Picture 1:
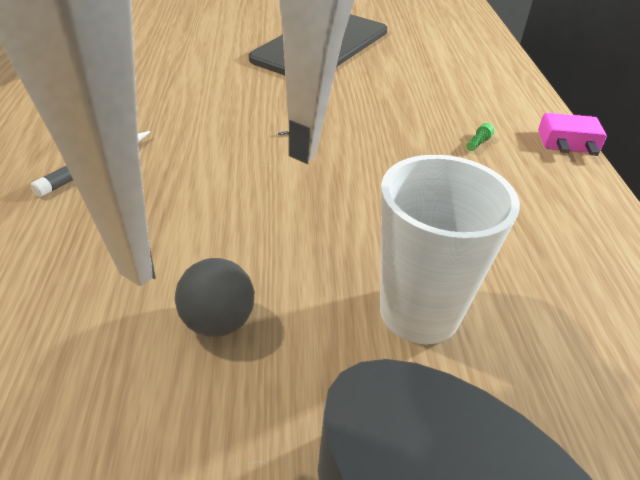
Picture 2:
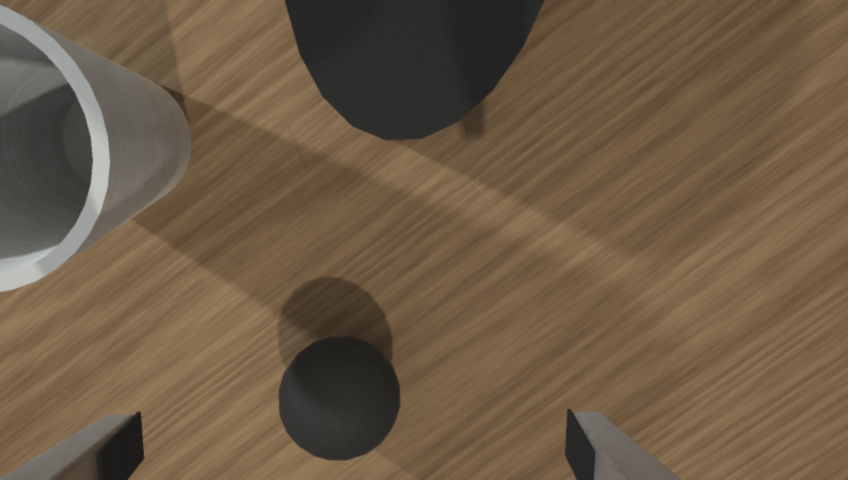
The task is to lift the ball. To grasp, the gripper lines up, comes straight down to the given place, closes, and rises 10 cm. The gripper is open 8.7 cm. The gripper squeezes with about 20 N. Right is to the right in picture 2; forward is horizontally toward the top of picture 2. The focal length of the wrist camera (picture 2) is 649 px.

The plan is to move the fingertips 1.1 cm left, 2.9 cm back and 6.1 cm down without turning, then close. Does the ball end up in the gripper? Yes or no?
No

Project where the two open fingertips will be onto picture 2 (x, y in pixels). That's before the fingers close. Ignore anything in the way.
(191, 430) and (477, 428)

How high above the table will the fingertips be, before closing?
3.5 cm
